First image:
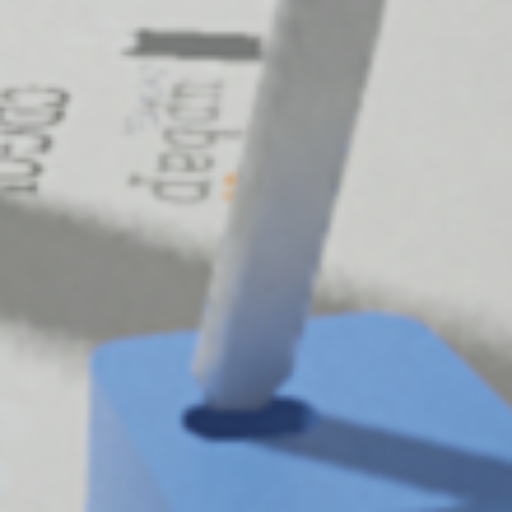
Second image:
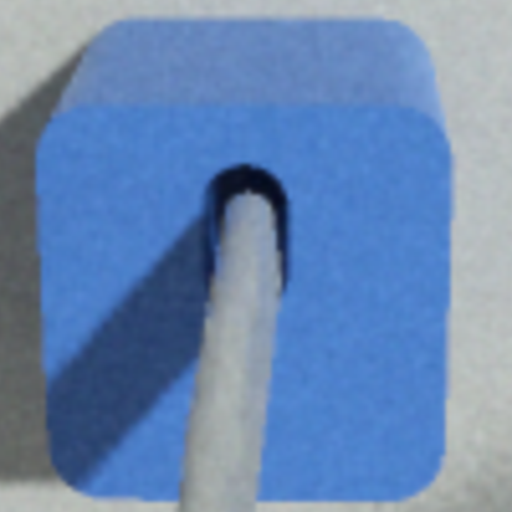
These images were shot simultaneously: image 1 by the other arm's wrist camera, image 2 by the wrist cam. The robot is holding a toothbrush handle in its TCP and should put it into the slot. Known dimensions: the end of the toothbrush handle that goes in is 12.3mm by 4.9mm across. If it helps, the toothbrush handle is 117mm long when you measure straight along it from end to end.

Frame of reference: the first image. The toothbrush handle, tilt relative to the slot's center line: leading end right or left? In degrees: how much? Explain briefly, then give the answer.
Leading end at (234, 402)
30 mm back along its center line: (293, 162)
If it were straight, that would be at (253, 159)
The difference has a component of 40.4 px right
At about 9.51 px/mm, that's 40.4 / 9.51 = 4.2 mm
Its rear end leans asin(4.2 / 30) = 8° that way, so its leading end points left
=> 8° left
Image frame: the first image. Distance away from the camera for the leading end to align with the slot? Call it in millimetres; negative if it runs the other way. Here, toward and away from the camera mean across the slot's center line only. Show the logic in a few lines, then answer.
The first image: leading end at (234, 402), slot at (250, 418)
The second image: leading end at (255, 230), slot at (245, 240)
Let g be the gap along the axis, d the offset away from the first image's camera, and s the offset to the right in the first image
s ≈ -1.9 mm
In the first image it looks 1.6 mm out along the axis: 0.86 g + 0.51 d = 1.6
In the second image it looks 0.9 mm across the axis (right is positive): 0.96 d - 0.27 s = 0.9
Solving: g = 1.6 mm, d = 0.4 mm
=> -0.4
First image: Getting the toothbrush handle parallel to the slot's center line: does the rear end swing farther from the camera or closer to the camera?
Closer
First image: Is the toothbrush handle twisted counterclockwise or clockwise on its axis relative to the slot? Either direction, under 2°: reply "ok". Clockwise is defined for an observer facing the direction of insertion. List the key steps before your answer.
Across its leading end, its midline runs from (206, 404) to (262, 401)
Matched to the slot, that would run from (205, 402) to (264, 403)
So it's rolled about 6° counterclockwise
=> Counterclockwise
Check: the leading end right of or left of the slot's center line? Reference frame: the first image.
Left
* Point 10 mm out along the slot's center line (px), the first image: (256, 341)
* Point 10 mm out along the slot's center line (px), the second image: (241, 271)
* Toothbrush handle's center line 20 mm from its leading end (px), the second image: (242, 323)
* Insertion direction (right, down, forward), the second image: [0.02, -0.33, 0.94]
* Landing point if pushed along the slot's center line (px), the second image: (256, 226)
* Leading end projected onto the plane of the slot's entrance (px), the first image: (234, 414)
